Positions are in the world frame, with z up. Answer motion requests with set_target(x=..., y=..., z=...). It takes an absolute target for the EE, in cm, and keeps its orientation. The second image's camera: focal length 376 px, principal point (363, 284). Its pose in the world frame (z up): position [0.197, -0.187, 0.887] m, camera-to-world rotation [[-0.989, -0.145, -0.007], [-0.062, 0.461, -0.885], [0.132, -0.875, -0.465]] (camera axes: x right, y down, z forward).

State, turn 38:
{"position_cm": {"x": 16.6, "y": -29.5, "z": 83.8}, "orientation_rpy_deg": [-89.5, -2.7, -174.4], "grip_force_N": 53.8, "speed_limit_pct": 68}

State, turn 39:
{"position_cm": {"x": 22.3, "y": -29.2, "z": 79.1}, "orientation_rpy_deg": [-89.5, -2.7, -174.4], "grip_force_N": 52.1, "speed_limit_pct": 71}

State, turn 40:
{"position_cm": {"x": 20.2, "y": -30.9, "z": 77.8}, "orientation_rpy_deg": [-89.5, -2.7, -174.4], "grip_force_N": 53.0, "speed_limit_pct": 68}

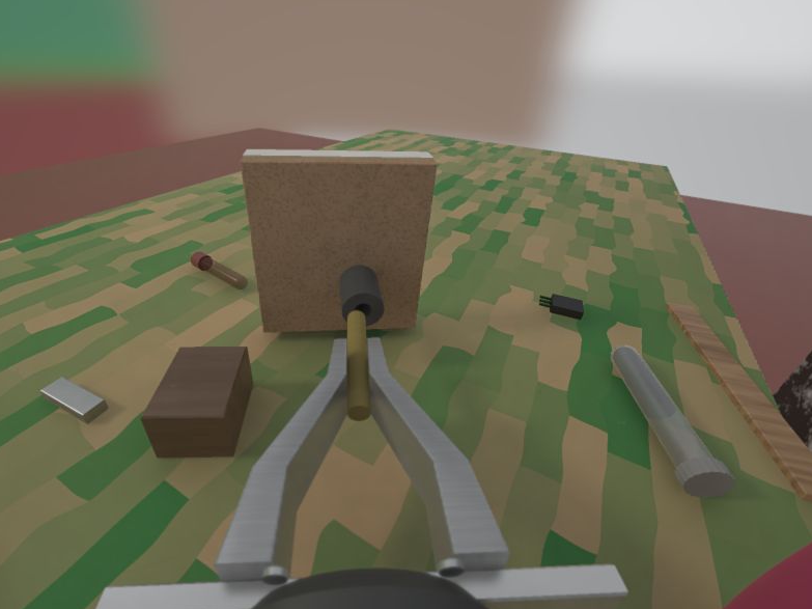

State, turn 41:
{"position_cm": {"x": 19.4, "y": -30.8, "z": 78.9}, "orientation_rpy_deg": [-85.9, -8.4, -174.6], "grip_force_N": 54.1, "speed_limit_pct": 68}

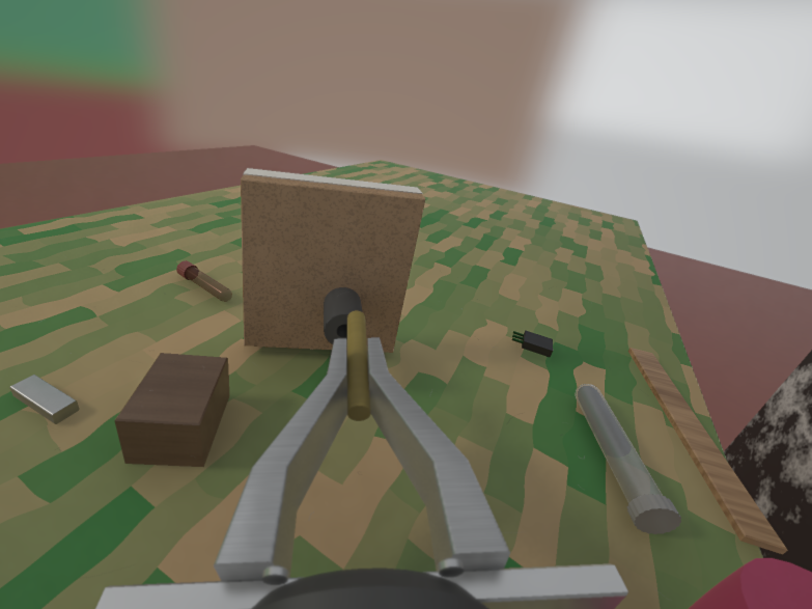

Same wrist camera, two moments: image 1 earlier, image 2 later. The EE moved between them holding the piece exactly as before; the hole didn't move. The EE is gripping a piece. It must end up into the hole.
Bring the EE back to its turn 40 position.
set_target(x=20.2, y=-30.9, z=77.8)
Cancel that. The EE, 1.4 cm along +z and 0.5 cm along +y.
set_target(x=19.4, y=-30.3, z=80.3)
